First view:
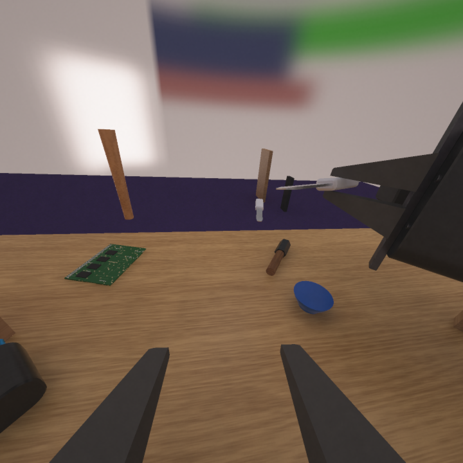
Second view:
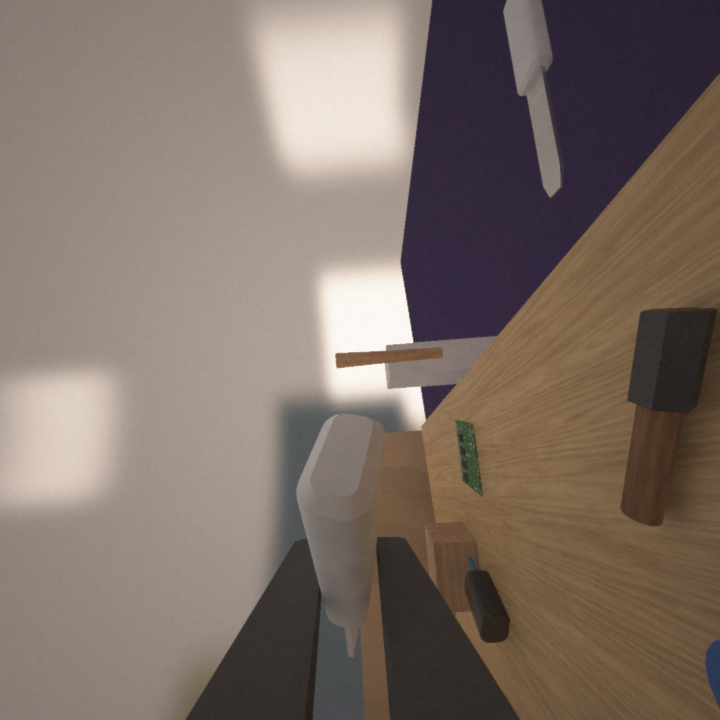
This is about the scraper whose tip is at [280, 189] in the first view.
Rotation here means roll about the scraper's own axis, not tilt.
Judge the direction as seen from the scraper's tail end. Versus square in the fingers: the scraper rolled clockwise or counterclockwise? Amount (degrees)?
clockwise, 14.3 degrees

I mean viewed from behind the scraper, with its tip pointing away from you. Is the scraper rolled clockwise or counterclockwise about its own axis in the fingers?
clockwise

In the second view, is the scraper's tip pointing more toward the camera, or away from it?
away

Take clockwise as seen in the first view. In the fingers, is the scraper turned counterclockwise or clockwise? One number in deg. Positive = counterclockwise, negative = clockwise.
14.3
